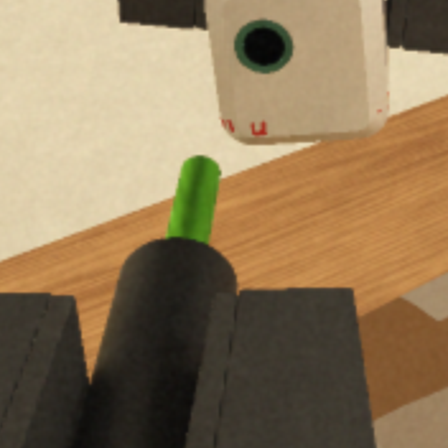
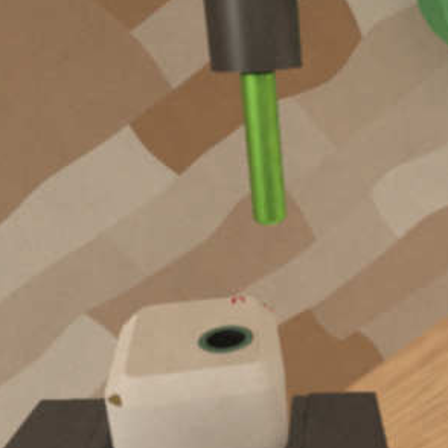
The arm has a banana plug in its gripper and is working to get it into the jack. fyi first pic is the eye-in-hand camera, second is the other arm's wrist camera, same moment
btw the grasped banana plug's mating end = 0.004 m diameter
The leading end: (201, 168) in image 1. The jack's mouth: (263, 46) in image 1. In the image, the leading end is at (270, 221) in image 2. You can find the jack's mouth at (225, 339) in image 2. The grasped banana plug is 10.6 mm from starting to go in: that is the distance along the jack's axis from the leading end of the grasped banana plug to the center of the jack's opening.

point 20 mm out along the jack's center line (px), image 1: (245, 137)
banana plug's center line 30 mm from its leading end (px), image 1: (158, 383)
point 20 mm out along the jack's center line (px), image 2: (208, 167)
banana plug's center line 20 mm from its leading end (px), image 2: (255, 50)
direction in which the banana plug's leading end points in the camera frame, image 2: [0.04, 0.95, 0.29]
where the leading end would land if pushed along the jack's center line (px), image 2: (276, 301)
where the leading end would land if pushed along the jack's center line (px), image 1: (214, 119)
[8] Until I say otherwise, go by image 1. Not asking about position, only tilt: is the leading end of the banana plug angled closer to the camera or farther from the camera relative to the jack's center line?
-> closer
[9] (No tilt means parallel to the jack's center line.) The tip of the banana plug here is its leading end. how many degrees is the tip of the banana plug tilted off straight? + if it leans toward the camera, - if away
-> +3°
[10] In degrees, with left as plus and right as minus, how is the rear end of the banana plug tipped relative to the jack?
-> -2°
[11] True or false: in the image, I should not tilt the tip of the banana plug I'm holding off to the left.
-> True
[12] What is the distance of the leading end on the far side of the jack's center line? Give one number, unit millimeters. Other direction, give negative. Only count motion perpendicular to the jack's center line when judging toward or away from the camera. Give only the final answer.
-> 9.8
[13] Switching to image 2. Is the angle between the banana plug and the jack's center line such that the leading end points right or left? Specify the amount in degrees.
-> right, 1°
